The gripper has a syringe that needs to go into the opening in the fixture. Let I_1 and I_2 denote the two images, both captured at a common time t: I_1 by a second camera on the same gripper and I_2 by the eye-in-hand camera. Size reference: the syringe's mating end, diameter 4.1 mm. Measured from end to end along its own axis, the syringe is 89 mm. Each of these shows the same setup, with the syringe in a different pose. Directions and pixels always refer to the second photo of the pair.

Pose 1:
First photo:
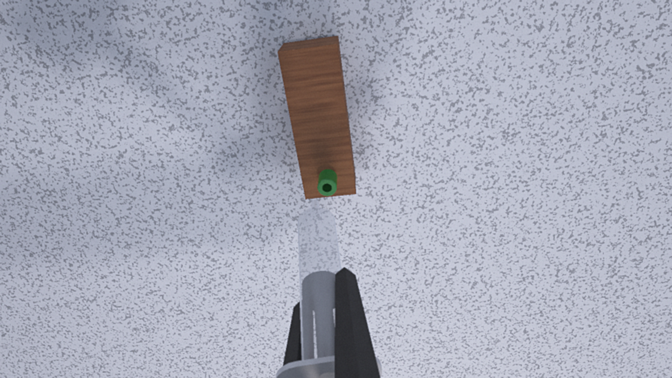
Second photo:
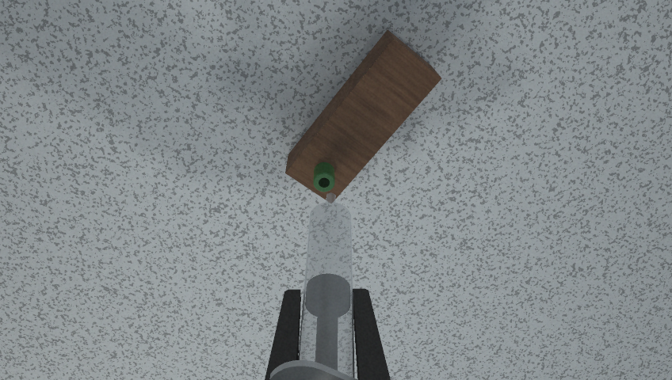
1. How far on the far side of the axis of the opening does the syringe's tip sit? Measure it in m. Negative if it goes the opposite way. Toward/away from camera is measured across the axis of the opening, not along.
-0.0077

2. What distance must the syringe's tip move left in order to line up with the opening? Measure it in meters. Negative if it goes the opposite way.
+0.0026

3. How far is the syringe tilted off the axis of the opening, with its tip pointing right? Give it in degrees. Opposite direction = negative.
+2
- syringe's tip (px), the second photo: (331, 196)

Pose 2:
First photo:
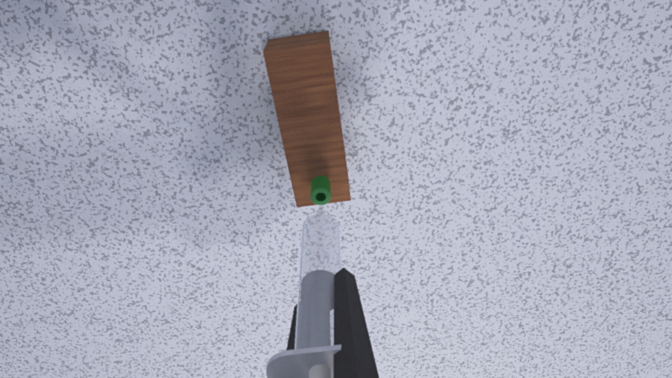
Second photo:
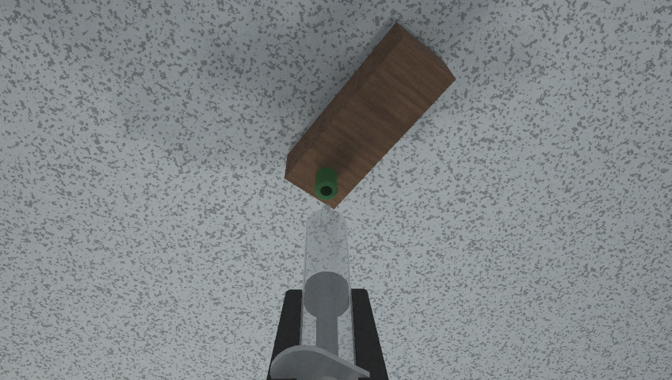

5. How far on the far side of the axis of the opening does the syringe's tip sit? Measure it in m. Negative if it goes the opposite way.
+0.0001

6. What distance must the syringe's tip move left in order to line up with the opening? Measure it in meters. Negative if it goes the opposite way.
-0.0001

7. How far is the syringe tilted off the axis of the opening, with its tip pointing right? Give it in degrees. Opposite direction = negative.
0
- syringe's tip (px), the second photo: (326, 207)
